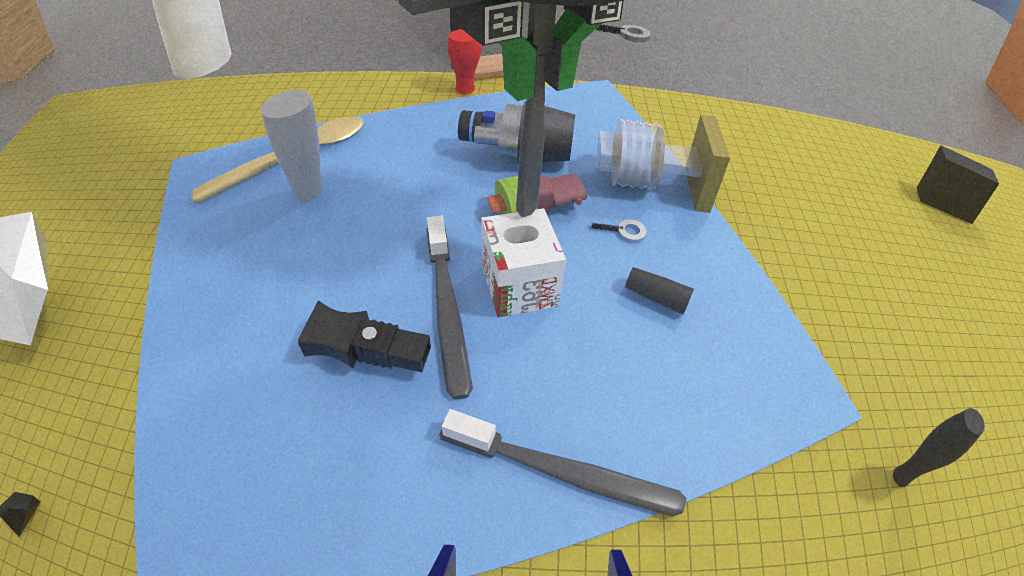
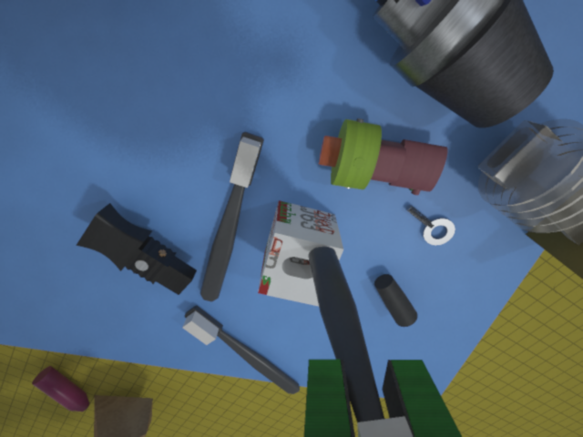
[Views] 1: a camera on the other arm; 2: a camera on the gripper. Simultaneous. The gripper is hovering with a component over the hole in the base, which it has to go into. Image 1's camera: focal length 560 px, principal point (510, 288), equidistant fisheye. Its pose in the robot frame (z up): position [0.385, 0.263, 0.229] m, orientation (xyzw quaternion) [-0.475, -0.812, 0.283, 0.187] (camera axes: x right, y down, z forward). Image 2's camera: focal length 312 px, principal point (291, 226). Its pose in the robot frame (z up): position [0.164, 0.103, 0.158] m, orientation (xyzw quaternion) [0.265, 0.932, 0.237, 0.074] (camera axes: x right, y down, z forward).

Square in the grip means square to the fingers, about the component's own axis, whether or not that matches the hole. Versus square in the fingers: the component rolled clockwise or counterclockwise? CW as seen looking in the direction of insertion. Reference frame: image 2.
Counterclockwise
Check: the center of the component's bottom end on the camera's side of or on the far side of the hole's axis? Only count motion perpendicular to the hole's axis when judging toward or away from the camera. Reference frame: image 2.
Camera's side
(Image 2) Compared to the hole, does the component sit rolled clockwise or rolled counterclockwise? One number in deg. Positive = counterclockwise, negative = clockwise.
22
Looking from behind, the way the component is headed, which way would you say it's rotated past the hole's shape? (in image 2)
Counterclockwise.
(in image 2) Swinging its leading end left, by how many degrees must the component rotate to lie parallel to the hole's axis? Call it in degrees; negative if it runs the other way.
-4
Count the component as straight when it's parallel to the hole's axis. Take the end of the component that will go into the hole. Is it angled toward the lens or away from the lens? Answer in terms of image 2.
Away from the lens
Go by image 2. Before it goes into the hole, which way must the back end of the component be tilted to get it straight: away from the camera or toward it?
The back end must be tilted 5° away from the camera.
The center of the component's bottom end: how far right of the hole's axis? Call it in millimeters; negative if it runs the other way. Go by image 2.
10.3
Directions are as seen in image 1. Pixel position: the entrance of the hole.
(521, 234)
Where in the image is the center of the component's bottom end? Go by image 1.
(526, 213)
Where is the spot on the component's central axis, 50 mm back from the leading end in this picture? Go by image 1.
(533, 126)
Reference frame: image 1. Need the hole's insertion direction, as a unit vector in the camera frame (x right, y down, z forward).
[-0.03, 0.64, 0.77]
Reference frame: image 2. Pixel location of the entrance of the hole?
(300, 268)
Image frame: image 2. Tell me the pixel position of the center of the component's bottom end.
(320, 250)
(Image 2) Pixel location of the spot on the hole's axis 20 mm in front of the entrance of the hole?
(300, 296)
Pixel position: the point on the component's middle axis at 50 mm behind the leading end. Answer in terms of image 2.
(342, 325)
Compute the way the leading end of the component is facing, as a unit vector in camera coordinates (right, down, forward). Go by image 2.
[-0.05, -0.40, 0.91]
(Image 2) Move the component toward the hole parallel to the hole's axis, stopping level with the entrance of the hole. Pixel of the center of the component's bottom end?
(320, 249)
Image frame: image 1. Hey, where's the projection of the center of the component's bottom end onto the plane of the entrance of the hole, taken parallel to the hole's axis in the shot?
(526, 214)
